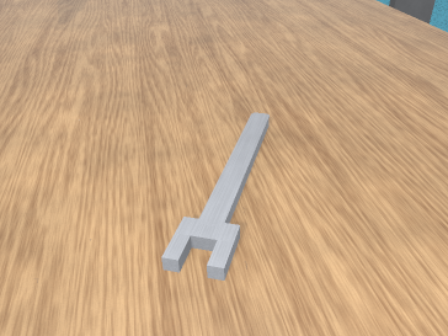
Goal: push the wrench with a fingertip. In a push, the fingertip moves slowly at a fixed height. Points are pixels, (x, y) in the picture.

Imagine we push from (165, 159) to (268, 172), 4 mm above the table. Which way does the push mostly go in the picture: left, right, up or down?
right

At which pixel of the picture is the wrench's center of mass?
(232, 182)

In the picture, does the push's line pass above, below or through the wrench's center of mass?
Above it

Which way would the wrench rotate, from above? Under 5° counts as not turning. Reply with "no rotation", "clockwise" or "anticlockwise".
clockwise
